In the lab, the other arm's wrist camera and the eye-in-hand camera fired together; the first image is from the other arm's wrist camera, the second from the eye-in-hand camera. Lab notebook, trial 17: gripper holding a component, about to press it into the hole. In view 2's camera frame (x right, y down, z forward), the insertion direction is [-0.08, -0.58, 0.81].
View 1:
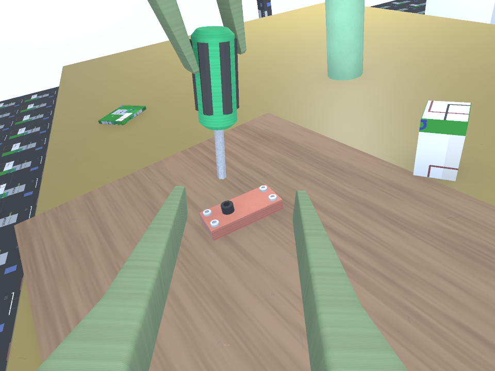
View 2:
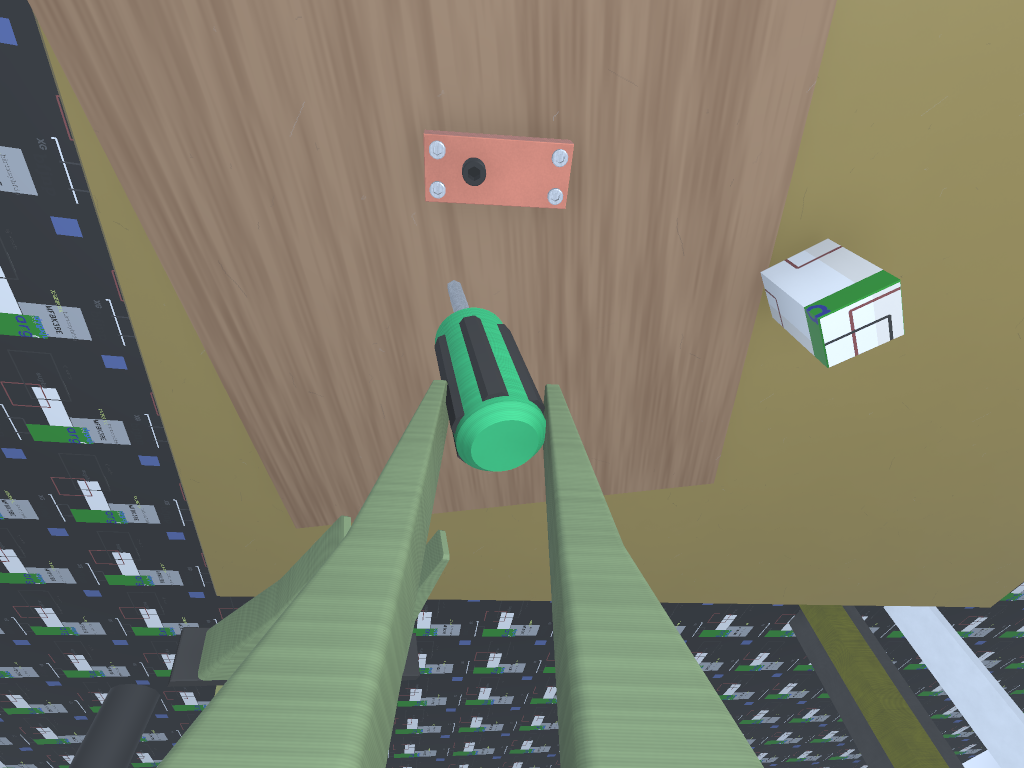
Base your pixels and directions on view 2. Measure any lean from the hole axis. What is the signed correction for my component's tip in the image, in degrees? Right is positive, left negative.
9°
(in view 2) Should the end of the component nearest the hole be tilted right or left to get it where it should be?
right
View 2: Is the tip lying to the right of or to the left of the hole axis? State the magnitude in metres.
Left, 0.008 m
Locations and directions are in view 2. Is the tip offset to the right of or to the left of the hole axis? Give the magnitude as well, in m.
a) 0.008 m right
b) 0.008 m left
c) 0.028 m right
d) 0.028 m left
b
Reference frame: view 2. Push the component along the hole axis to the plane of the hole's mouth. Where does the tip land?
(455, 244)
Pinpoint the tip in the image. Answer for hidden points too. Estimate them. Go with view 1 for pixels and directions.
(221, 177)
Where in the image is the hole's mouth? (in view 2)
(474, 173)
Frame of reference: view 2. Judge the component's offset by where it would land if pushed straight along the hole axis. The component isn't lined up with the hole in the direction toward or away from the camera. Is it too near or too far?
Too far
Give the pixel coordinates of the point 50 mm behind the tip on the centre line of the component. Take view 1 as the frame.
(216, 100)
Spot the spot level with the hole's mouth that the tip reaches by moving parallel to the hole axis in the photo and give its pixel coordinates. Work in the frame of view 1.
(234, 229)
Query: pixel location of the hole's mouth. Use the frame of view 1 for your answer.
(226, 204)
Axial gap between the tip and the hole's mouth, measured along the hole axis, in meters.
0.044 m
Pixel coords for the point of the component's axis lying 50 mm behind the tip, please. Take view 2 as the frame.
(477, 359)
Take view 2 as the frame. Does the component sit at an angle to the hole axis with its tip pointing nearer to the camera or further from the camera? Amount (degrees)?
Nearer, 1 deg
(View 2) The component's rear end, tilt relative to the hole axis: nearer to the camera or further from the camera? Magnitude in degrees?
Further, 1 deg
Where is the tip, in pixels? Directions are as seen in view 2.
(453, 286)
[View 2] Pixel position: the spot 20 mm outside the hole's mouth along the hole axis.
(475, 186)
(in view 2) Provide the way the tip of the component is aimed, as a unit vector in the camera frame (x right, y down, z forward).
[-0.23, -0.58, 0.78]
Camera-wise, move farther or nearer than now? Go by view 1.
Farther
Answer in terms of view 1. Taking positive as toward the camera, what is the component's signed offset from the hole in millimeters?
+31 mm
